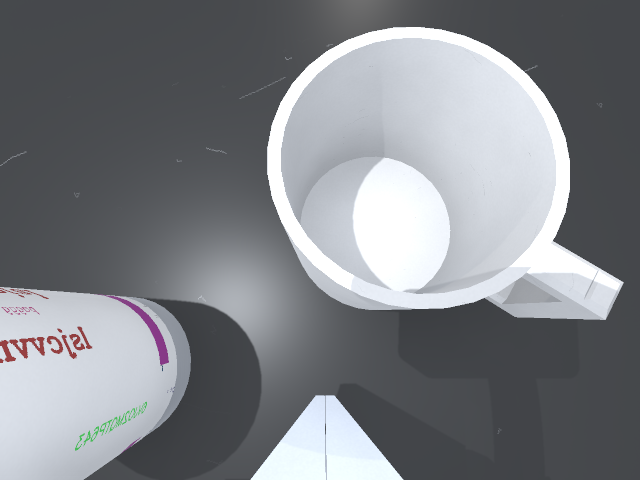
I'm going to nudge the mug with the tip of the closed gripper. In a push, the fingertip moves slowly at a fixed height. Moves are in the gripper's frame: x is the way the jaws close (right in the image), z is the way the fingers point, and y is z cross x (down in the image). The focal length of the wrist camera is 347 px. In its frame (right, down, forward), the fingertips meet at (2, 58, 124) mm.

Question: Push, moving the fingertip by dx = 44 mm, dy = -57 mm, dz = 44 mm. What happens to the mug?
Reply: It slides, and turns counterclockwise by about 25° (seen from above).

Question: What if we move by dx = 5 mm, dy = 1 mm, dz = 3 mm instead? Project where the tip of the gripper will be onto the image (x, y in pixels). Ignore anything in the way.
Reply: (337, 396)
